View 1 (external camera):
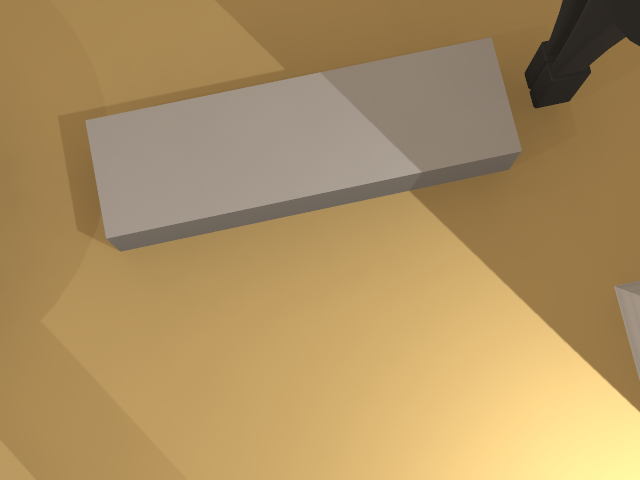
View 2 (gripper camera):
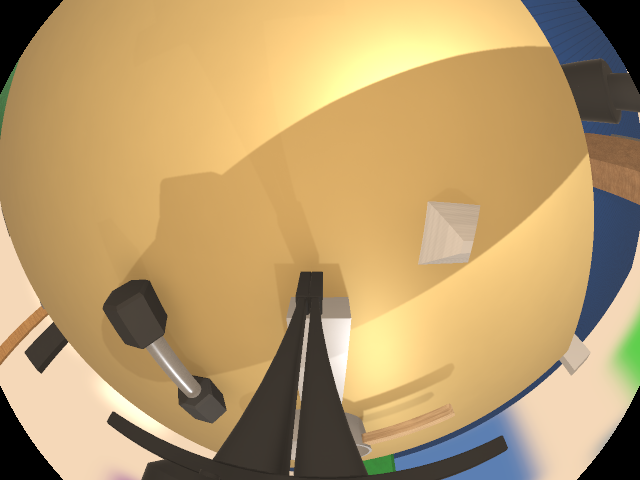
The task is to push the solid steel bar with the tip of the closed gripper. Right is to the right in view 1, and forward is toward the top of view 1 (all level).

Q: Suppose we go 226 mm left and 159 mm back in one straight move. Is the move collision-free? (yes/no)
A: no
